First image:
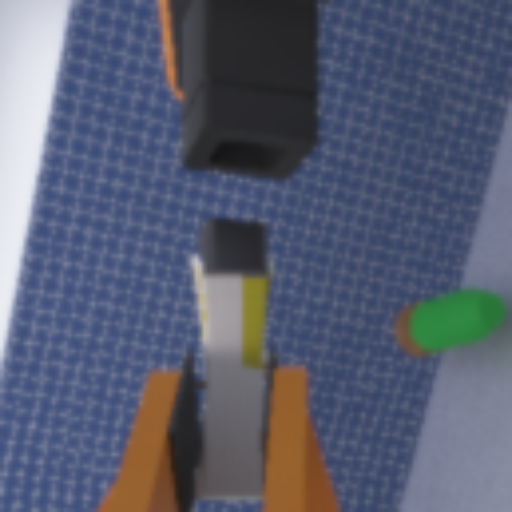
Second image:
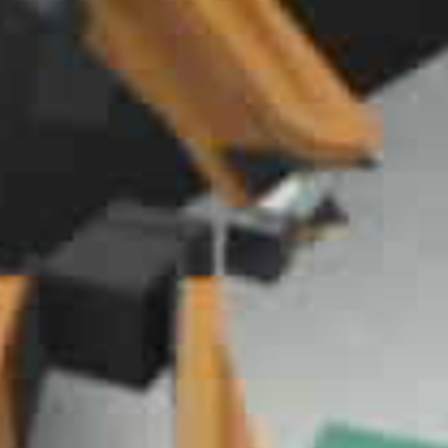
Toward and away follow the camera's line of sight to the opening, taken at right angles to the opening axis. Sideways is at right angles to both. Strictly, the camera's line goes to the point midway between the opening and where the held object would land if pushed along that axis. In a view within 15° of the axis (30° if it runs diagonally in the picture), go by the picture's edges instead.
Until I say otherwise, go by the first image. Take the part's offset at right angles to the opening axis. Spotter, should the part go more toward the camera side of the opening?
Yes
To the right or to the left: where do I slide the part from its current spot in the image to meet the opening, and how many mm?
To the right, 2.3 mm
